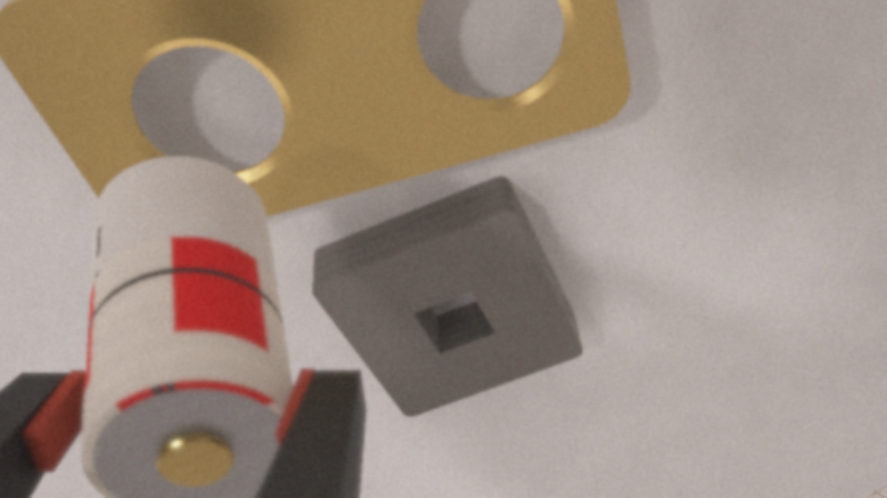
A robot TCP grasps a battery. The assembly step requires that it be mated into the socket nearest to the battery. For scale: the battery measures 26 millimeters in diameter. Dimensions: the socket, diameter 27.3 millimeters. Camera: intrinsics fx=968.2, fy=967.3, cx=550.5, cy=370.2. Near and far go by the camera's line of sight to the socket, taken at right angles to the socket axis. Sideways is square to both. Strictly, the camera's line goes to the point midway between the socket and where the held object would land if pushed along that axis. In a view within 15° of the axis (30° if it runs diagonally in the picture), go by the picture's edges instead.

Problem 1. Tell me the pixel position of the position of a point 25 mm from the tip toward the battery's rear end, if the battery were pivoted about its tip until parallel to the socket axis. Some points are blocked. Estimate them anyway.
(161, 331)
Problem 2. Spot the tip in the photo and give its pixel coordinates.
(183, 225)
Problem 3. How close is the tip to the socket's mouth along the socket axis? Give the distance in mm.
35 mm
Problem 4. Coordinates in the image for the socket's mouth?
(208, 117)
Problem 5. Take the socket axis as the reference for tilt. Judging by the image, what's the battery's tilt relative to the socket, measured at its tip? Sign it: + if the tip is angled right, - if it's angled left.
-7.8°
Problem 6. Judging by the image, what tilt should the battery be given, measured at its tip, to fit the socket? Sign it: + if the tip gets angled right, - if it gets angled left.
7.8°
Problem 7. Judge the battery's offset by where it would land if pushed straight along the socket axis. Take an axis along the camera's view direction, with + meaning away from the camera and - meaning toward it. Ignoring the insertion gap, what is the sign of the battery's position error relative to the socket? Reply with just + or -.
-
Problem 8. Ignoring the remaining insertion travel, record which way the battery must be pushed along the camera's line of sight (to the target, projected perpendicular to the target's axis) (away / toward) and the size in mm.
Away, 1 mm
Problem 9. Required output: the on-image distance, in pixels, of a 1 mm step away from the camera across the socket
4.6
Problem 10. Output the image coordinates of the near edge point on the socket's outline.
(221, 52)
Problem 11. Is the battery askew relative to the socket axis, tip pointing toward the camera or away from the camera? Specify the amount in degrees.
3.5° away
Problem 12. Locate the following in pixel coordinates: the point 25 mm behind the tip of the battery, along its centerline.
(188, 327)
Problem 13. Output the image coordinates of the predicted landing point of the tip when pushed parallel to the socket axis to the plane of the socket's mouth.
(207, 111)
